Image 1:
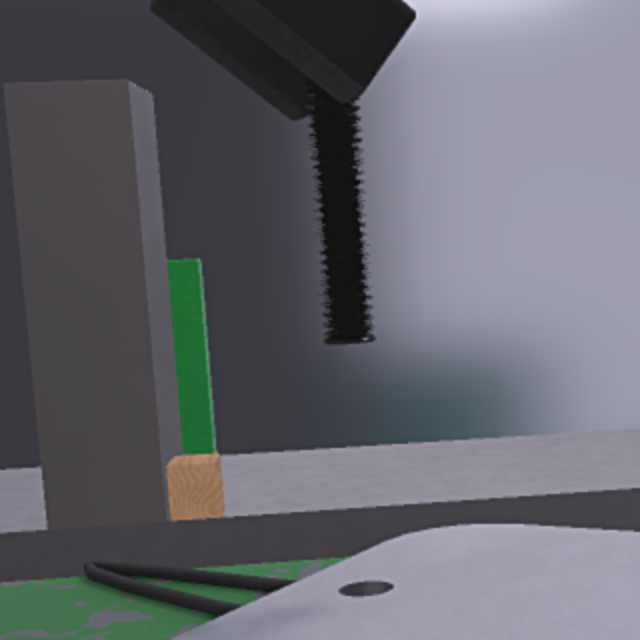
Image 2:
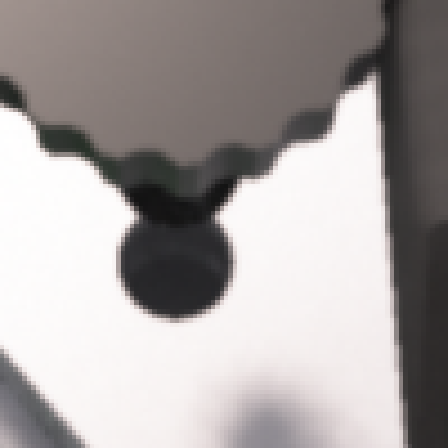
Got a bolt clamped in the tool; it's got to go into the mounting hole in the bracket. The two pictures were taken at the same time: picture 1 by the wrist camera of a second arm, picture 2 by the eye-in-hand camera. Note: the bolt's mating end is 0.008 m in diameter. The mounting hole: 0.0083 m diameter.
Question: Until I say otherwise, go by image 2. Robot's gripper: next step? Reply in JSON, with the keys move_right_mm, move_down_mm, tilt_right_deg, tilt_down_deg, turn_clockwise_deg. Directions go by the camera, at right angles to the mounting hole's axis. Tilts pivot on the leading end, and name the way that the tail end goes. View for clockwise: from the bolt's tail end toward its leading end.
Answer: {"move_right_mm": 0.0, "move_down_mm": 0.0, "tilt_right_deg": 0, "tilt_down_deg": 0, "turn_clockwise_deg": 0}
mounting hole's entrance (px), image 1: [366, 588]
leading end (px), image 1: [349, 342]
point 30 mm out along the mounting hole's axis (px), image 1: [353, 391]
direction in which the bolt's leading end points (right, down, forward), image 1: [0.05, 0.99, 0.13]
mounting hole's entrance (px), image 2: [175, 261]
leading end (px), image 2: [177, 163]
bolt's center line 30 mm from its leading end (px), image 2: [176, 53]
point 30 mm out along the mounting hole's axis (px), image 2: [176, 185]
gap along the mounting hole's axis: 37.2 mm
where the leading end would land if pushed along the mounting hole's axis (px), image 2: [176, 261]
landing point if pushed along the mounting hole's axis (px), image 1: [366, 588]
